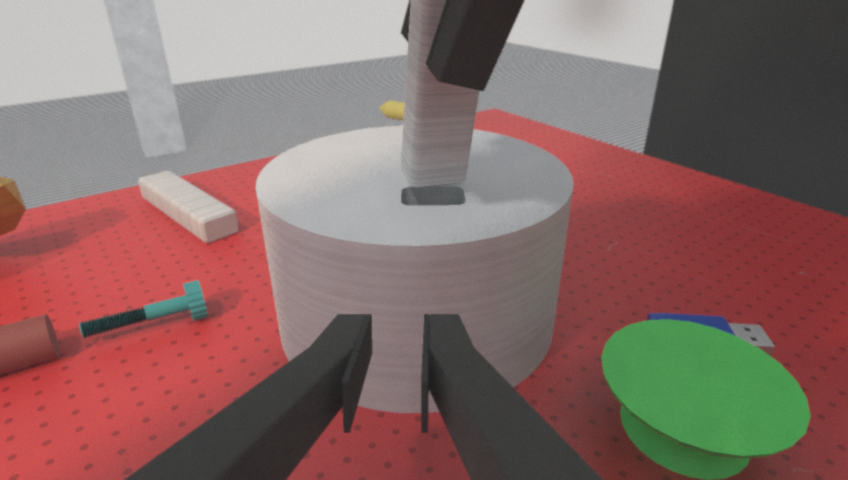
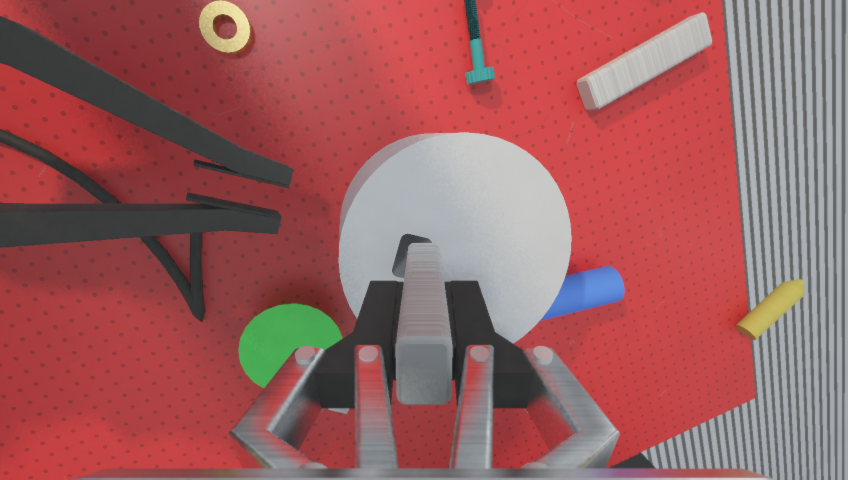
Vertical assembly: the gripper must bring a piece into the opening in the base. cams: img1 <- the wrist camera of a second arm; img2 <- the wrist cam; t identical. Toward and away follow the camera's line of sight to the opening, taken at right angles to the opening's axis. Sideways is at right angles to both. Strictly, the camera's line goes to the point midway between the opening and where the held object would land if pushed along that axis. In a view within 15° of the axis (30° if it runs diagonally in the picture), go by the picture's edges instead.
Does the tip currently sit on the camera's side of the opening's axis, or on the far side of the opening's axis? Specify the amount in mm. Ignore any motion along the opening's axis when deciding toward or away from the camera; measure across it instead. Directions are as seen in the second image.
Far side, 3.2 mm

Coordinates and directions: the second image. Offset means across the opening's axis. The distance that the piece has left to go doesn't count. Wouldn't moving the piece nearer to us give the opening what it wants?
Yes

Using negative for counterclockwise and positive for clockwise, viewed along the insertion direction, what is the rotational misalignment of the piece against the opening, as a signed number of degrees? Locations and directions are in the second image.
-16°

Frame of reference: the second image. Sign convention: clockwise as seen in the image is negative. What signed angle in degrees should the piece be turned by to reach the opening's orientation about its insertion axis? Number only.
-16

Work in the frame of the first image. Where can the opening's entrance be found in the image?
(432, 195)

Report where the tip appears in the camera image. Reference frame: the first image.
(432, 176)

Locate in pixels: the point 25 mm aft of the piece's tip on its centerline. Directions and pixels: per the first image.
(440, 99)

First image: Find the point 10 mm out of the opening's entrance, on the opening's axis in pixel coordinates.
(433, 164)

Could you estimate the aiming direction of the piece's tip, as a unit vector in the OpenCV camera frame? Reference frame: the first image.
[-0.09, 0.78, 0.62]

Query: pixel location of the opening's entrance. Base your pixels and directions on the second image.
(412, 257)

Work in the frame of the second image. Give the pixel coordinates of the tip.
(424, 263)

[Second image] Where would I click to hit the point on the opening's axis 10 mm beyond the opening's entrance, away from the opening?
(416, 265)

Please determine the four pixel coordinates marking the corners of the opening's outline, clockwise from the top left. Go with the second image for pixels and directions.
(402, 232), (434, 239), (421, 281), (390, 275)

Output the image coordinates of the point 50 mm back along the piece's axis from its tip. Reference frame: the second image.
(424, 321)

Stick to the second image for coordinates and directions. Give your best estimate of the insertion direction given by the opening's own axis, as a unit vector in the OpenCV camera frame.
[-0.20, -0.25, 0.95]

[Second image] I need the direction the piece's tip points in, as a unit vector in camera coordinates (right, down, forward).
[0.00, -0.28, 0.96]

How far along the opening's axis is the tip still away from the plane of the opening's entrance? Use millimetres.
4.5 mm

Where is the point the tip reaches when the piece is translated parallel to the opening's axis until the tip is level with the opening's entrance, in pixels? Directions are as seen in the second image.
(421, 260)

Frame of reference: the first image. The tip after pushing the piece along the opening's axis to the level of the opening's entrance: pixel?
(432, 189)
